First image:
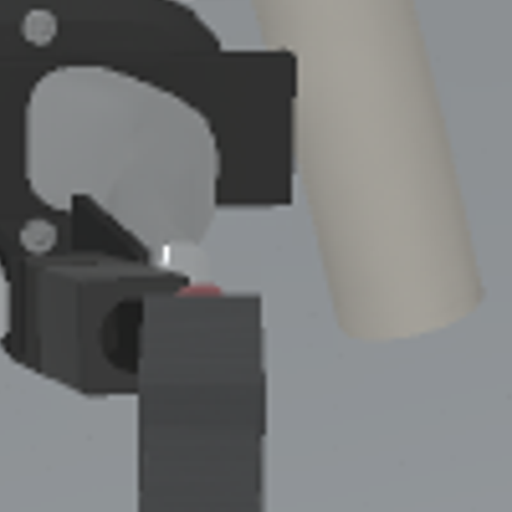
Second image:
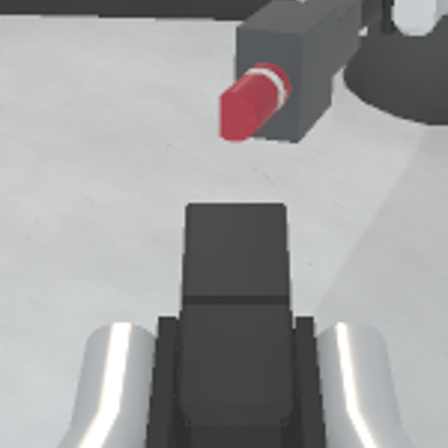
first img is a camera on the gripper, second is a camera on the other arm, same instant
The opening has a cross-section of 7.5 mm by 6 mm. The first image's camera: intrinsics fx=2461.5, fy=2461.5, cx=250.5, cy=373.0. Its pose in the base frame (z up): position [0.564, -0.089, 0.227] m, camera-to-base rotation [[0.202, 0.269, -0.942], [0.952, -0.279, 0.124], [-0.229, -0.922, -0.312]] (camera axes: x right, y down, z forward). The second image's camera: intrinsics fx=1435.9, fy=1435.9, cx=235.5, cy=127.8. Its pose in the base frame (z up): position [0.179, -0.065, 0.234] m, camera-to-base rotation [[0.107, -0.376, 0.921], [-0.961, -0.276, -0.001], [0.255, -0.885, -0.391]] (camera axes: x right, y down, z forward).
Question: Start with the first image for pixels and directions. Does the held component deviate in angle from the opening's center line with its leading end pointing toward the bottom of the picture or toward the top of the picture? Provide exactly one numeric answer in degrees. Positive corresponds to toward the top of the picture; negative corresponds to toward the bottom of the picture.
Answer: +19
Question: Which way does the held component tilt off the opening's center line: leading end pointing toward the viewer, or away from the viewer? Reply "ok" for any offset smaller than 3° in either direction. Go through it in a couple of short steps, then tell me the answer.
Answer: Leading end at (202, 317)
30 mm back along its center line: (201, 443)
If it were straight, that would be at (310, 350)
The difference has a component of 64.9 px toward the viewer
At about 11.86 px/mm, that's 64.9 / 11.86 = 5.5 mm
Its back end leans asin(5.5 / 30) = 11° that way, so its leading end points away from the viewer
Answer: away
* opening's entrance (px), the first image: (136, 335)
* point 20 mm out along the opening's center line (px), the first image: (192, 356)
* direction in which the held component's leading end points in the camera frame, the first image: [-0.02, -0.36, 0.93]
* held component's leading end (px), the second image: (233, 118)
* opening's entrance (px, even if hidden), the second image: (236, 242)
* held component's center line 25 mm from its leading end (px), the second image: (282, 71)
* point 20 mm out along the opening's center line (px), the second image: (236, 151)
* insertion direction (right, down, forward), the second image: [0.00, 0.52, -0.85]
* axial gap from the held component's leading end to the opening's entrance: 22.1 mm
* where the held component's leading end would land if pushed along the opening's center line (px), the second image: (232, 215)
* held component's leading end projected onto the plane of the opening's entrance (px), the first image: (138, 297)
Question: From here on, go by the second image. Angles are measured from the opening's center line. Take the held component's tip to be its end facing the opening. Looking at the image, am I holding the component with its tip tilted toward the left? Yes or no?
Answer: Yes
